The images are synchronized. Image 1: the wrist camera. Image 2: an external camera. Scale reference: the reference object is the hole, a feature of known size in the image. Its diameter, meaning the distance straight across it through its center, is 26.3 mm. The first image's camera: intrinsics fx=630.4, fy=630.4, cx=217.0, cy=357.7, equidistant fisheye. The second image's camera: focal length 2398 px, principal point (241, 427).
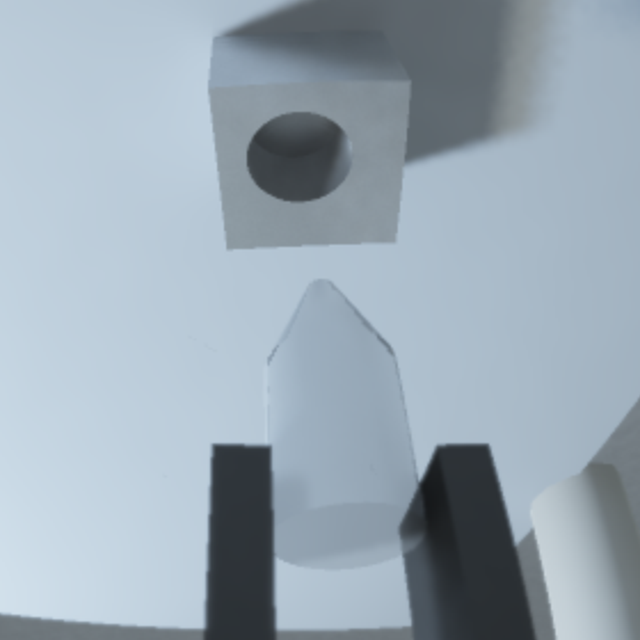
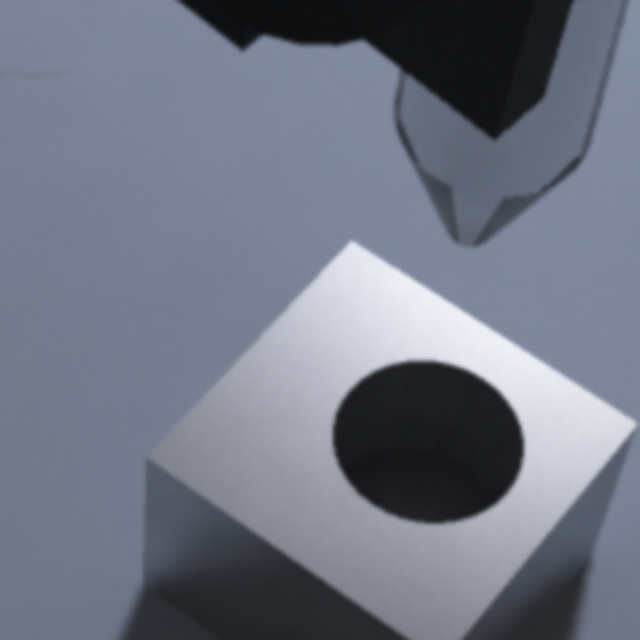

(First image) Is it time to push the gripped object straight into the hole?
Yes. It's lined up and straight, so slide it straight in.
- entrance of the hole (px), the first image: (299, 158)
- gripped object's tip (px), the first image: (320, 289)
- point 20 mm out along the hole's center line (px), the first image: (306, 204)
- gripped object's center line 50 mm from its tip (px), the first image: (346, 534)
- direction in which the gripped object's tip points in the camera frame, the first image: [0.03, -0.75, 0.66]
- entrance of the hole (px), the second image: (428, 440)
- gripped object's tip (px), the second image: (469, 228)
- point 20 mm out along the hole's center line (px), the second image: (446, 356)
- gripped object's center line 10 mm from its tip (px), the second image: (480, 175)
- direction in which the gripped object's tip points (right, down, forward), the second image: [-0.05, 0.54, 0.84]
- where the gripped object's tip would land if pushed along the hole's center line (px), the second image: (424, 441)
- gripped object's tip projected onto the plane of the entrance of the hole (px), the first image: (302, 159)
